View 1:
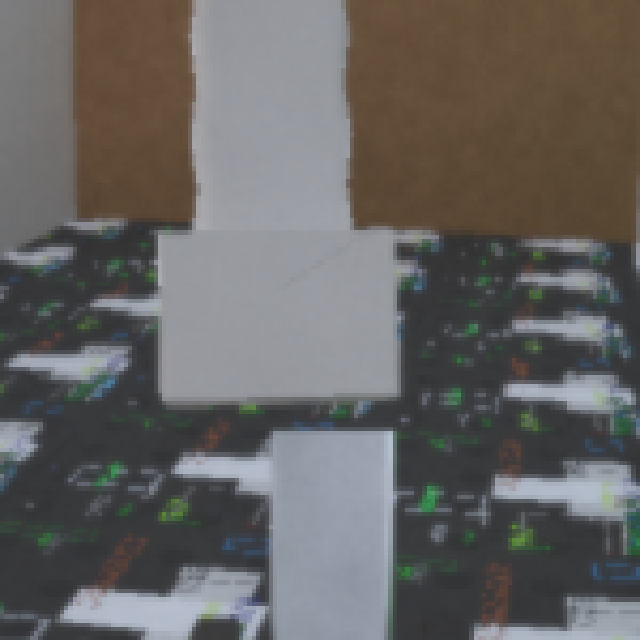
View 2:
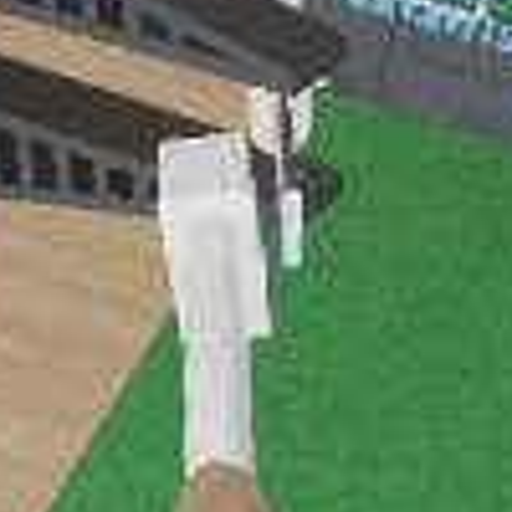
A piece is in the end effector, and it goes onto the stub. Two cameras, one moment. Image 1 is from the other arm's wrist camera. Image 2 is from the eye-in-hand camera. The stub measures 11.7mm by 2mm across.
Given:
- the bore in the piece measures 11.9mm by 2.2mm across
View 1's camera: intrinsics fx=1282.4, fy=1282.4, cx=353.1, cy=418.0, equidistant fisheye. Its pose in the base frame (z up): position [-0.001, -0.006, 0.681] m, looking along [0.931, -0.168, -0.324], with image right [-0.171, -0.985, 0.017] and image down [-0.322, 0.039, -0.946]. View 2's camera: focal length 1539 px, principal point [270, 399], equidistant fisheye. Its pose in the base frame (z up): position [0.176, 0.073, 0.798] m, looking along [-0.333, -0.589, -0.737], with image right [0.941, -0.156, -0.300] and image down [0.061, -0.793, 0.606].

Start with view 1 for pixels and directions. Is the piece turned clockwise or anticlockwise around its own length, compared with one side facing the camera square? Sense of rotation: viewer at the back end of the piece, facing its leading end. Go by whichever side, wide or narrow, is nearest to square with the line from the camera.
Anticlockwise

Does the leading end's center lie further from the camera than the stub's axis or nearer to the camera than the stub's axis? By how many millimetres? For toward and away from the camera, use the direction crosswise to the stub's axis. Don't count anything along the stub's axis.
Nearer, 9.9 mm

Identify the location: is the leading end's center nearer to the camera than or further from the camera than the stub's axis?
Nearer

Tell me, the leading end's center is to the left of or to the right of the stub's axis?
Left

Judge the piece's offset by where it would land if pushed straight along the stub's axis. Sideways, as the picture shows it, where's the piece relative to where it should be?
Too far left

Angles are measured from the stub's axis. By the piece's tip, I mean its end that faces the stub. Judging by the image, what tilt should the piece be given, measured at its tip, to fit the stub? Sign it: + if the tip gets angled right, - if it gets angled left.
-2°

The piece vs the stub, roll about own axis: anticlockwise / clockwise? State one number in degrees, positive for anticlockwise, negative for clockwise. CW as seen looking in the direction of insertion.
7

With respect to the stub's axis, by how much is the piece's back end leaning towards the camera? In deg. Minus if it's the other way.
0
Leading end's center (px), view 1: [277, 402]
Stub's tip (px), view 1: [333, 430]
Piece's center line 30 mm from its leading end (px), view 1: [269, 70]
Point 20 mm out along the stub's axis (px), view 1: [335, 222]
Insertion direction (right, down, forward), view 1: [-0.01, 1.00, -0.02]
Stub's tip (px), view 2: [292, 228]
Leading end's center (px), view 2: [213, 207]
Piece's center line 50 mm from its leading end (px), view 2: [221, 465]
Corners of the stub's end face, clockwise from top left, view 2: [285, 190], [301, 190], [300, 265], [284, 265]
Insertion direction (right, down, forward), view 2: [-0.05, -0.63, 0.77]
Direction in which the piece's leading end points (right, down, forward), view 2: [-0.05, -0.60, 0.80]
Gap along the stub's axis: 2.3 mm
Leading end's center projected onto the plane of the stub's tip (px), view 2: [213, 197]
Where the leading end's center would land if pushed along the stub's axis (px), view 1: [276, 429]

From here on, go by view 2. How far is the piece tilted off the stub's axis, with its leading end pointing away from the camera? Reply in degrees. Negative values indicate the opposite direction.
2

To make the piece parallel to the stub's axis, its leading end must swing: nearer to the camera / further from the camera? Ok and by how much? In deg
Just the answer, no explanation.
Nearer, 2°
